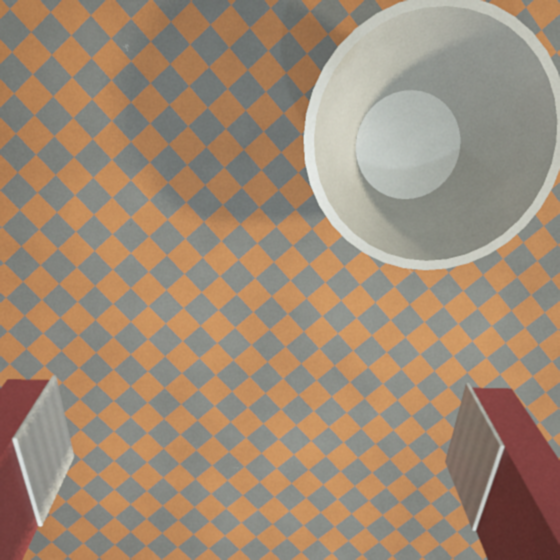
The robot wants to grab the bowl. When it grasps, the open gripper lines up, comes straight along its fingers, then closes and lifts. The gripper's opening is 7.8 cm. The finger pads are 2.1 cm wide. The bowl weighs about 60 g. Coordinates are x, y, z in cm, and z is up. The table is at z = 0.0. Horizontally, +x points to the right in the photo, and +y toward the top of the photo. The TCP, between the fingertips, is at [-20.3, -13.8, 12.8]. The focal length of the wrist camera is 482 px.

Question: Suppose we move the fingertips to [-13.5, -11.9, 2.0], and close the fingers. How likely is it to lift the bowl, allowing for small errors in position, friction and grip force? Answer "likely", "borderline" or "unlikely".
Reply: unlikely

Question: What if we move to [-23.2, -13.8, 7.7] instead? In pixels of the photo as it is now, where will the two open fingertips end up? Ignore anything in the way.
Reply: [39, 334] and [297, 339]
